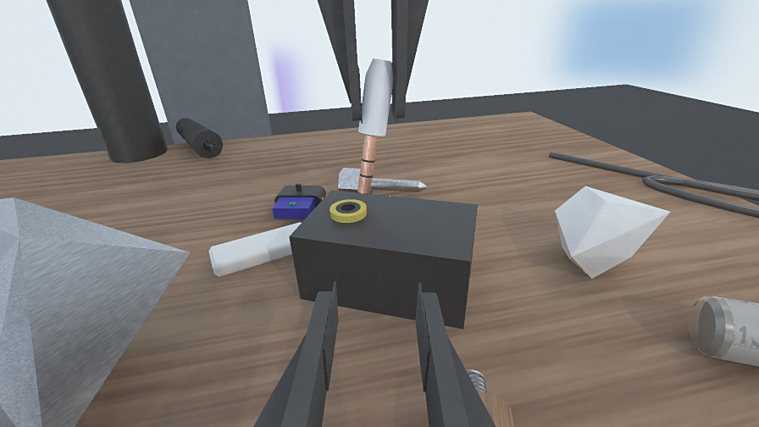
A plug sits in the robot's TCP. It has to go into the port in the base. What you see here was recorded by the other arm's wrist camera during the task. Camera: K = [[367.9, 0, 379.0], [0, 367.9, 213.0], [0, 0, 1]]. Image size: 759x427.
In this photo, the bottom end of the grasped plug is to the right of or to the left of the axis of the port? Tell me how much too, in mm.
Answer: 8.1 mm right
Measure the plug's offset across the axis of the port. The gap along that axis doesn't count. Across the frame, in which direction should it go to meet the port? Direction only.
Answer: left
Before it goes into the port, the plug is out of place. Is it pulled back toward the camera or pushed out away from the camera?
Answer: Pushed out
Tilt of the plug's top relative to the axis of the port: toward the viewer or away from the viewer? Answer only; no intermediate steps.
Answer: away
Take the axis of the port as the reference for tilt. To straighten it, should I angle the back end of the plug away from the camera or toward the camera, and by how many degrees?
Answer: Toward the camera, 8 degrees
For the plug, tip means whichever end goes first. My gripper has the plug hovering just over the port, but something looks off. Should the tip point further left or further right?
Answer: Further right.
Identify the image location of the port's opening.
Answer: (348, 207)
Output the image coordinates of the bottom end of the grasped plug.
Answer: (363, 193)
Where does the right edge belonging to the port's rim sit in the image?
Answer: (355, 207)
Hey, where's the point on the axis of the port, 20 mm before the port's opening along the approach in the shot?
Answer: (344, 169)
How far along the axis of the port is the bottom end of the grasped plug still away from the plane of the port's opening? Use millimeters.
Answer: 3.3 mm
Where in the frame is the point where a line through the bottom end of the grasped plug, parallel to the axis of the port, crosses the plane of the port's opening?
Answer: (363, 199)
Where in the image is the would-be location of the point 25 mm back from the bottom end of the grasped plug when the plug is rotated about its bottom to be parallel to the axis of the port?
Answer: (360, 145)
